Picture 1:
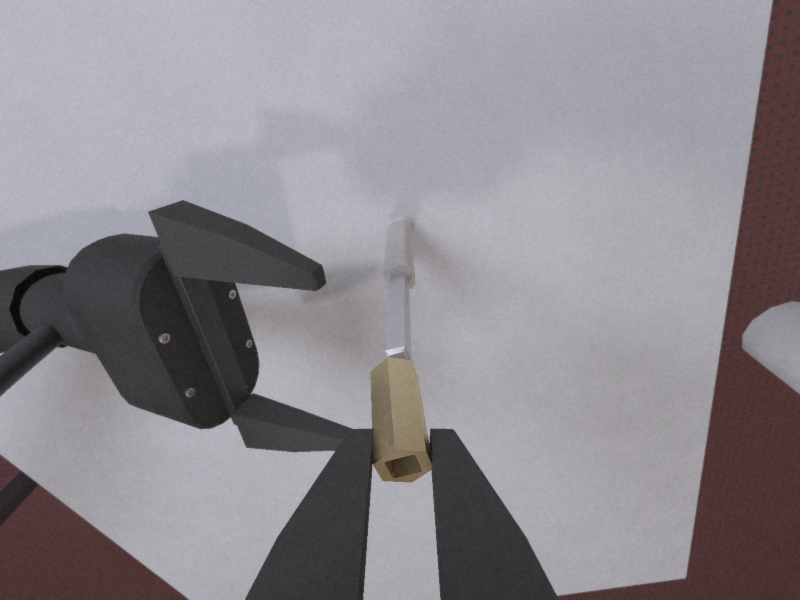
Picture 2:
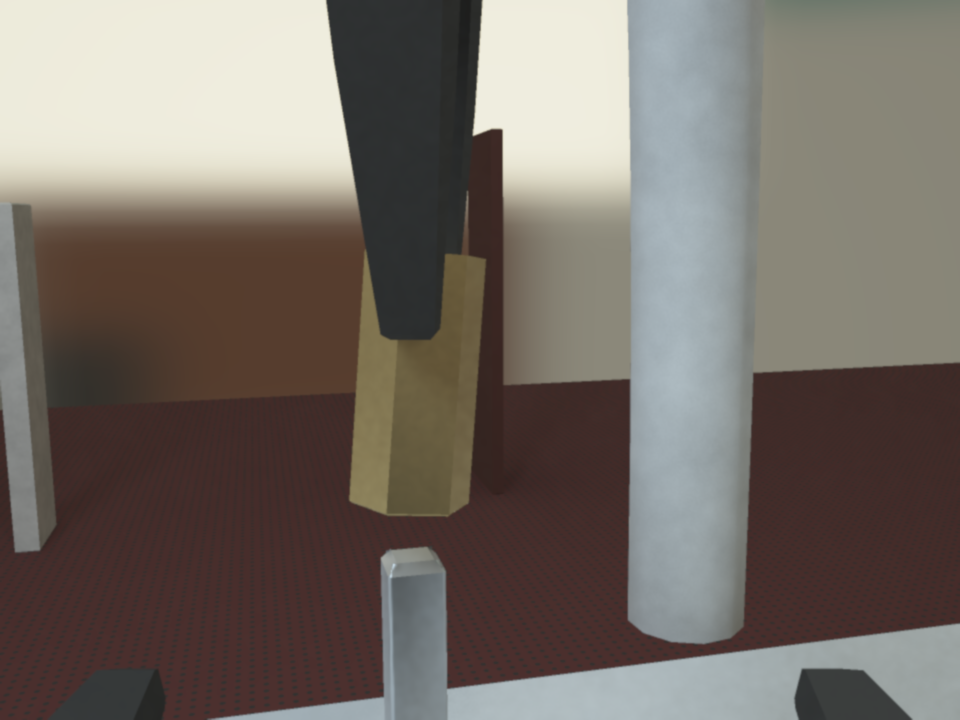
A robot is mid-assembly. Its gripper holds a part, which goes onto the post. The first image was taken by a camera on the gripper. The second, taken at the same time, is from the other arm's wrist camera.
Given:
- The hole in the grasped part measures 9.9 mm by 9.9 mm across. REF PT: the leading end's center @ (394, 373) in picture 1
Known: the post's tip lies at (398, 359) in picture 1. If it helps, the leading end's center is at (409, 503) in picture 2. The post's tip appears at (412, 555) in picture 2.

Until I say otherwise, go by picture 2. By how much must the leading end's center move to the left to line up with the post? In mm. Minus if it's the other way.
-0.3

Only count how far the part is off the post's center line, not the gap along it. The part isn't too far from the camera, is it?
No, it isn't.

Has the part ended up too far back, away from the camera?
No

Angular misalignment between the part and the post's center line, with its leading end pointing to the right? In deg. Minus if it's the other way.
-5

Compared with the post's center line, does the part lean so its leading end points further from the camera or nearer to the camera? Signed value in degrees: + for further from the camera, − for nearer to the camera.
-4

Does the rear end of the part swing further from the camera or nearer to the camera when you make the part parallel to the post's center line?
Nearer
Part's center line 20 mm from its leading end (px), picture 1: (398, 414)
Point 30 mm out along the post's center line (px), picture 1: (397, 413)
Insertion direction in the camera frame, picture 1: [0.00, -0.51, 0.86]
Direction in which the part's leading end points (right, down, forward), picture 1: [-0.09, -0.56, 0.82]
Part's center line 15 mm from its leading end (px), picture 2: (415, 412)
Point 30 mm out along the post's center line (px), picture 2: (409, 376)
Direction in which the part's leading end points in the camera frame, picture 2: [-0.07, 1.00, 0.07]
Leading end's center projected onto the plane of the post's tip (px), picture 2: (410, 558)
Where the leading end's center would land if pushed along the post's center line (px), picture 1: (394, 359)

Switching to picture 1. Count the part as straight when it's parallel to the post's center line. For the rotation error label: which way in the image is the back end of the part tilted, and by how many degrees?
Right, 5°
